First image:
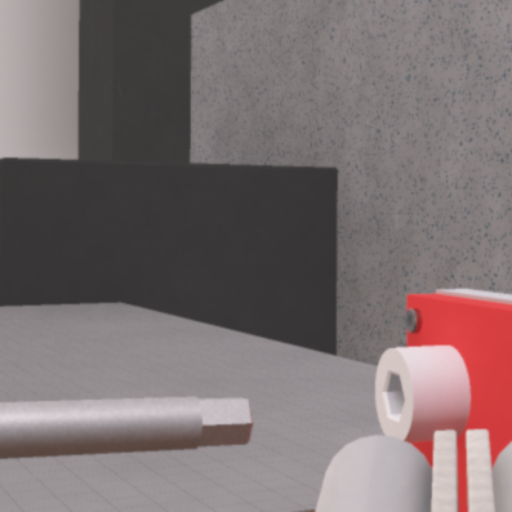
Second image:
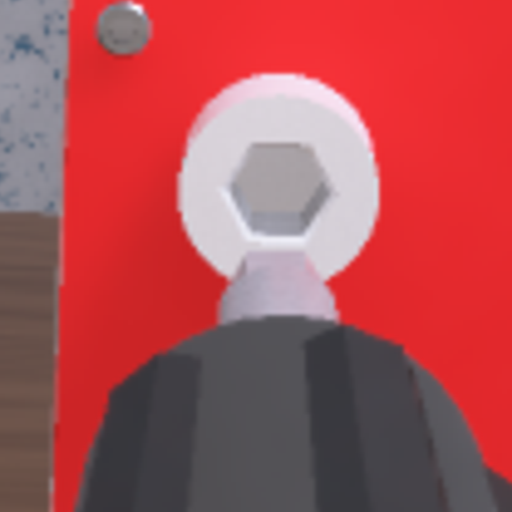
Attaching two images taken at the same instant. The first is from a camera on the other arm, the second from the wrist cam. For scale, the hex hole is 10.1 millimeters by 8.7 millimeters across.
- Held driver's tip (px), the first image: (246, 420)
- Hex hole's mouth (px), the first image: (393, 395)
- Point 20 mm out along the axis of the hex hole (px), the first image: (300, 402)
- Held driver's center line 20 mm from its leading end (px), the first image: (142, 424)
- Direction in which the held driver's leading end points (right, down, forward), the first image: [0.89, 0.05, 0.45]
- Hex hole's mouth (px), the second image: (279, 193)
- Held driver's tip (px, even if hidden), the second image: (276, 298)
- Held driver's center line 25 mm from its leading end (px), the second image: (279, 366)
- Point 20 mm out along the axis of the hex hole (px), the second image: (280, 238)
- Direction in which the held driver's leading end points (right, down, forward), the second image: [0.00, -0.14, 0.99]
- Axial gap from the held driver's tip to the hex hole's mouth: 30.9 mm
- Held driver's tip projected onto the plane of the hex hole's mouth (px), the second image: (275, 221)
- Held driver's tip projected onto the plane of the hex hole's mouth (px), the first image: (393, 409)
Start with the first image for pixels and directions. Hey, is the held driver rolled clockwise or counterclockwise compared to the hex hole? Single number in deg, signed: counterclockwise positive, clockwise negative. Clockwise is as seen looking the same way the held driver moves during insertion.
4
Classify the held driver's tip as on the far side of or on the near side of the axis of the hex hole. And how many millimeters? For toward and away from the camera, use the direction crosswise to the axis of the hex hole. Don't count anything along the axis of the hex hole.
0.7 mm to the far side
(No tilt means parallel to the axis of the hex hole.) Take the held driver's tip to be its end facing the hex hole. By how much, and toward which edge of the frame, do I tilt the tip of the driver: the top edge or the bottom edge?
2° toward the top edge
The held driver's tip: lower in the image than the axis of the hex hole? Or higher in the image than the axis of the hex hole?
Lower
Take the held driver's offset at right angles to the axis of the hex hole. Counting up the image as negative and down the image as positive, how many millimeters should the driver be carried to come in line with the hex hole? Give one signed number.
-2.8 mm
